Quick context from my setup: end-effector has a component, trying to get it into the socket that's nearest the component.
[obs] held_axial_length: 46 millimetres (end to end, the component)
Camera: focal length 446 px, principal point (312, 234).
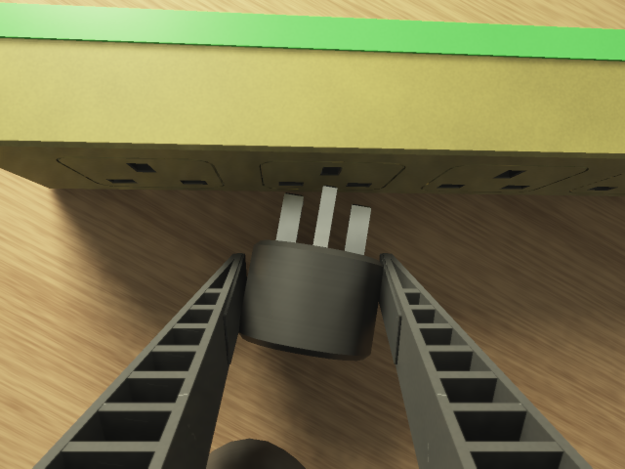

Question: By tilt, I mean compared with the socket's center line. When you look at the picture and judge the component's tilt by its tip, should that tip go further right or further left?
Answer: The tip should go further left.

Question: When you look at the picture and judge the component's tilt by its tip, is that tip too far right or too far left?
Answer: The tip is too far right.
